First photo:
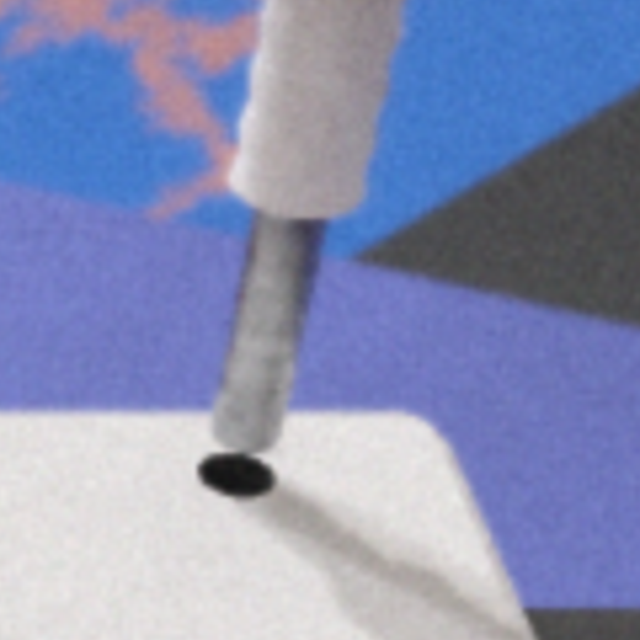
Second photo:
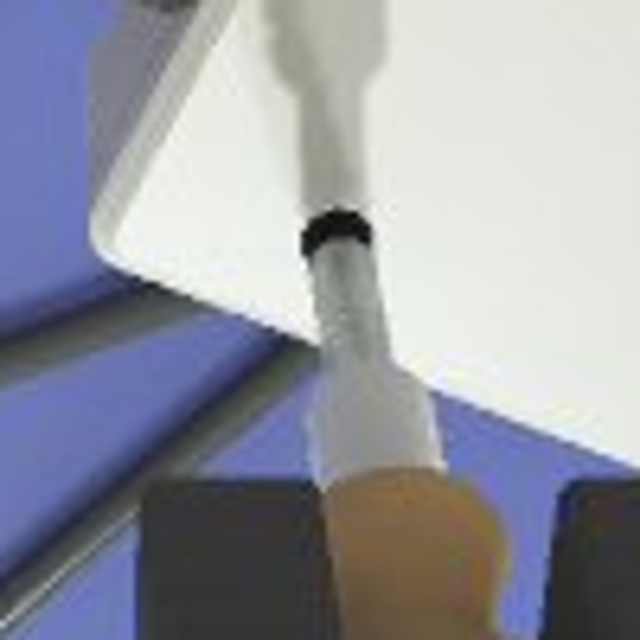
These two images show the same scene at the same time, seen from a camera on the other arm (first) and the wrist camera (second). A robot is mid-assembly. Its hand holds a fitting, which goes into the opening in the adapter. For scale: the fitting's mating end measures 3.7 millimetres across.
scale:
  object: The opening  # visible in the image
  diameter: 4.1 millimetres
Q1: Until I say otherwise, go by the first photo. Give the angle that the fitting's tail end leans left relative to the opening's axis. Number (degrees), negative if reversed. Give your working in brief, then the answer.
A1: Tip at (244, 433)
20 mm back along its center line: (318, 83)
If it were straight, that would be at (318, 83)
The difference has a component of 0.0 px right
At about 21.97 px/mm, that's 0.0 / 21.97 = 0.0 mm
Its tail end leans asin(0.0 / 20) = 0° that way
Answer: 0
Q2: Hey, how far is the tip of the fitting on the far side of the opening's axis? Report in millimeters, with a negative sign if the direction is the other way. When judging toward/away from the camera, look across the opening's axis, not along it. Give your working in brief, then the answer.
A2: The first photo: tip at (244, 433), opening at (236, 474)
The second photo: tip at (341, 266), opening at (337, 242)
Let g be the gap along the axis, d the offset away from the first photo's camera, and s the offset to the right in the first photo
s ≈ 0.0 mm
In the first photo it looks 2.2 mm out along the axis: 0.82 g + 0.57 d = 2.2
In the second photo it looks 0.0 mm across the axis (right is positive): -0.81 d - 0.59 s = 0.0
Solving: g = 2.7 mm, d = 0.0 mm
Answer: 0.0
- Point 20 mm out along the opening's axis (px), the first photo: (307, 134)
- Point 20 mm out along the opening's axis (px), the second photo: (373, 444)
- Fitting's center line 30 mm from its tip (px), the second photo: (400, 596)
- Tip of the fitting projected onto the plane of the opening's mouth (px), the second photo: (337, 242)
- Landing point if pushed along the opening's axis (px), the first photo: (236, 474)
